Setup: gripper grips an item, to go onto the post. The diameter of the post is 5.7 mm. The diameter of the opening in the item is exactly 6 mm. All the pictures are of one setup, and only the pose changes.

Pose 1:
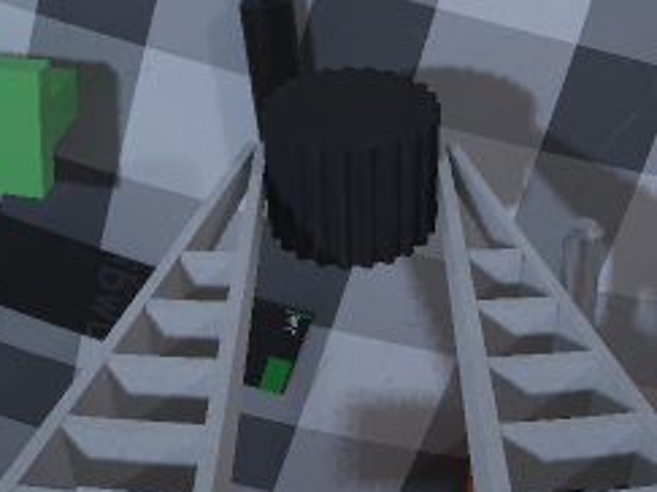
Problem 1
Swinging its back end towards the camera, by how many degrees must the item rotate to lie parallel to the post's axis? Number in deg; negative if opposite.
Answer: -8
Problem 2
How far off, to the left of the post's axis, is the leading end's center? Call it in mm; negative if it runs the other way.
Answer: 32

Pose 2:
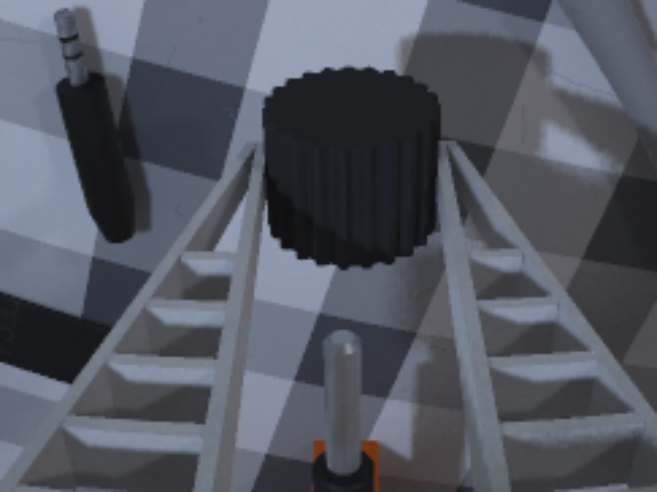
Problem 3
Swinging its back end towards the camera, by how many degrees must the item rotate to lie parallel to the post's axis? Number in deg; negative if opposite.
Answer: 0
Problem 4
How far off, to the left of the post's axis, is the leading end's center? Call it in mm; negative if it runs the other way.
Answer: -2

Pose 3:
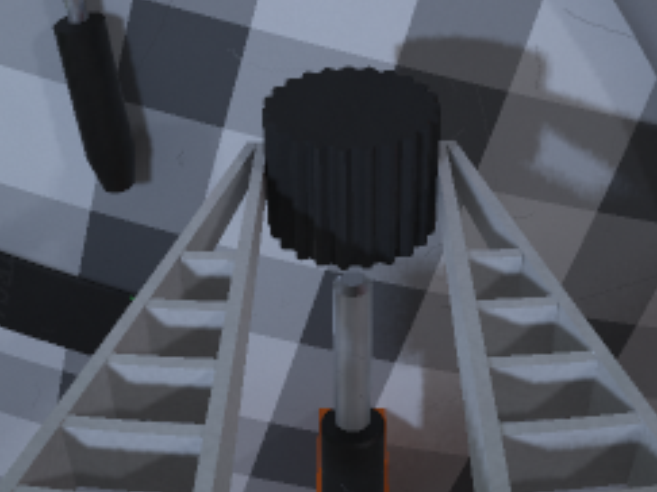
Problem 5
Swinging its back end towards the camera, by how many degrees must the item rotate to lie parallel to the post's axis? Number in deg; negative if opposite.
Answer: 0
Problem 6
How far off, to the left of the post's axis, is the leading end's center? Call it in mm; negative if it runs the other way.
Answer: 0

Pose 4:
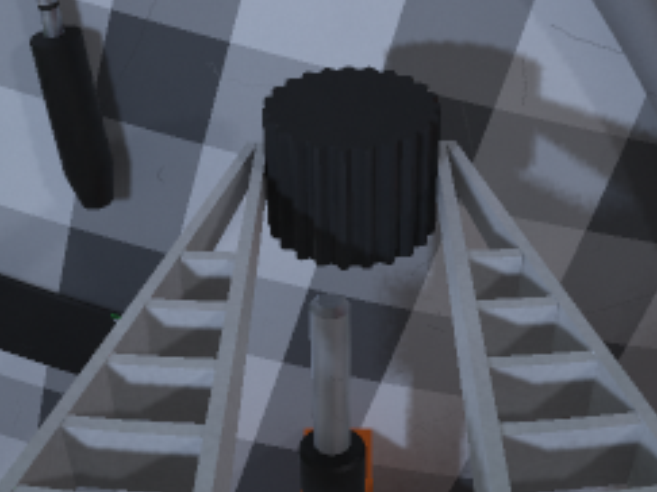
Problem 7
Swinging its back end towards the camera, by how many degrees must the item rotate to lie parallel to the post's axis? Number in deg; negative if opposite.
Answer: -1
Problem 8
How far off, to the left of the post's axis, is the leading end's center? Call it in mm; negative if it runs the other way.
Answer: -3

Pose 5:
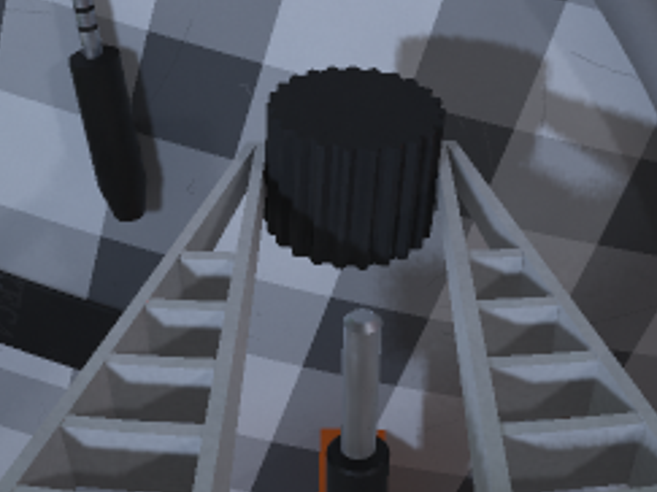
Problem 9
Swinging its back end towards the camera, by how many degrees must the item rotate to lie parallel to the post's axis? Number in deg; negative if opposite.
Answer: 0
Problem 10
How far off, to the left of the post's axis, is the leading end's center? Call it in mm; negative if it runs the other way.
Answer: 2

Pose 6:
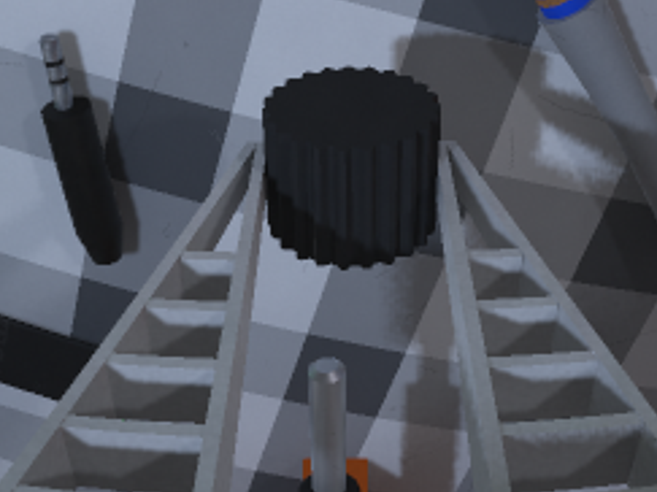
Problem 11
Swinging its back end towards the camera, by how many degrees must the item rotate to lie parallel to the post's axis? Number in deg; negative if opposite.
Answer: 0
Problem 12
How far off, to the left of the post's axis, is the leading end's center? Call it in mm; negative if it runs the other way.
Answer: -4

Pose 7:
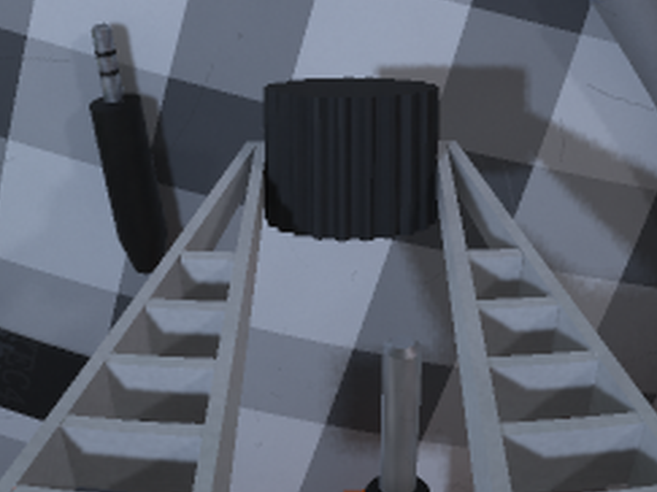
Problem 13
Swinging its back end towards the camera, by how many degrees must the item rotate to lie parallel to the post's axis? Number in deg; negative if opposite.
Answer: 14
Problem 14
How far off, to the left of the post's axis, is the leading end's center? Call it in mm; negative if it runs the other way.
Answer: 7

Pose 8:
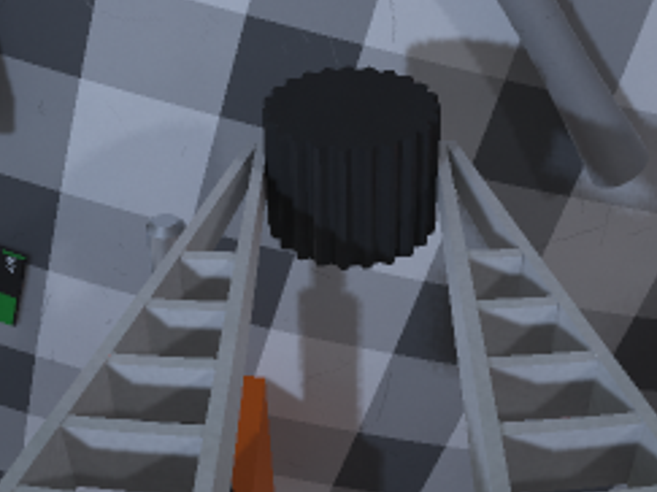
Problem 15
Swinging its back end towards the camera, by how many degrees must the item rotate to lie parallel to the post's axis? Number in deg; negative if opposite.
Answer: 0
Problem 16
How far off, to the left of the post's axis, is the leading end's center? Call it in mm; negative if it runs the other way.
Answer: -26
